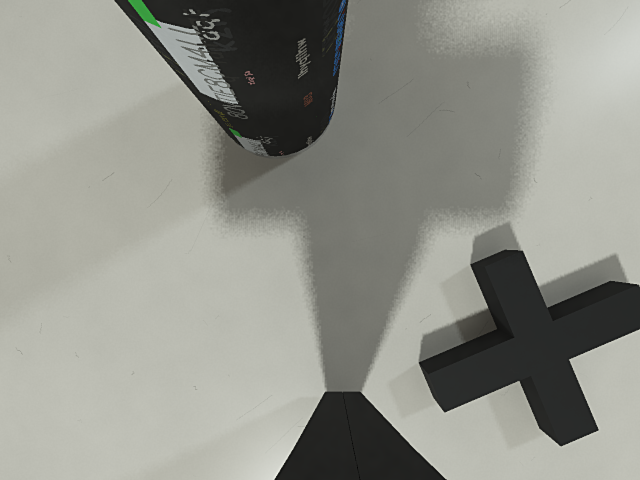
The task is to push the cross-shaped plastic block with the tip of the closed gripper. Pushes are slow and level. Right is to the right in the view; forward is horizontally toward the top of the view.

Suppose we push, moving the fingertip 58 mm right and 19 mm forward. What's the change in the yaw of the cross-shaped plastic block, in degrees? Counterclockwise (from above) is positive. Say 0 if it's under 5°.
0

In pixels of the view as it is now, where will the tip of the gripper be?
(479, 363)

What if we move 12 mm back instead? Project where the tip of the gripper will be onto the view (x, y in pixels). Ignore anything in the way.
(342, 436)

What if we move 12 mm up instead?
(344, 422)
